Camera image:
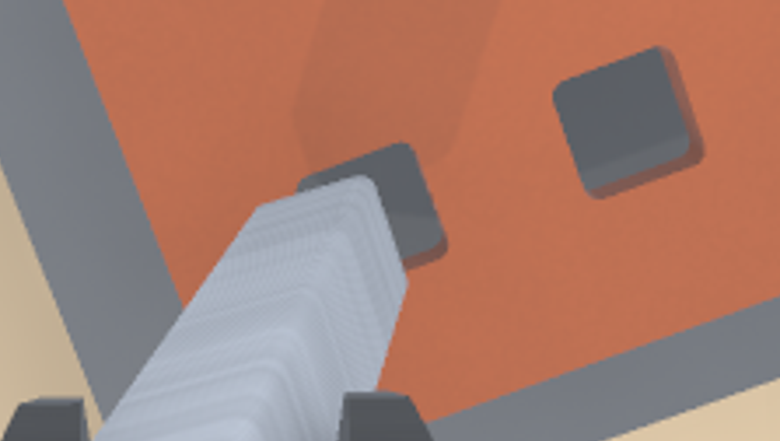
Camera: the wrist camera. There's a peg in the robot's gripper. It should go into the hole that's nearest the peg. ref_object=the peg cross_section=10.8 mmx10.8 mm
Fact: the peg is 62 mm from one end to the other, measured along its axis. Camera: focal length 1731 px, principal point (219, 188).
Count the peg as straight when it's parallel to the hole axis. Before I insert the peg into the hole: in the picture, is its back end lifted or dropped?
Dropped
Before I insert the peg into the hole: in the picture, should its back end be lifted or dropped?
Lifted
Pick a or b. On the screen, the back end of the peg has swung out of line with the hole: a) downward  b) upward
a
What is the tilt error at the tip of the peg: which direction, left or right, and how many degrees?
Right, 10°
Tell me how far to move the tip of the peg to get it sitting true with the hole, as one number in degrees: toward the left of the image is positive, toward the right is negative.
10°
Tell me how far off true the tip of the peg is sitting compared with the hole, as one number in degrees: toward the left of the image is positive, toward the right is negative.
-10°
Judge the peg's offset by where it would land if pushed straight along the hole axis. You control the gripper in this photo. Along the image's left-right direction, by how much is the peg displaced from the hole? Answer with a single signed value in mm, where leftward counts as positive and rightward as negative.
+4 mm
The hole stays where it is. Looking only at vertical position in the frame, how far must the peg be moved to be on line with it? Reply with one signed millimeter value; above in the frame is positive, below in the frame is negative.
+1 mm
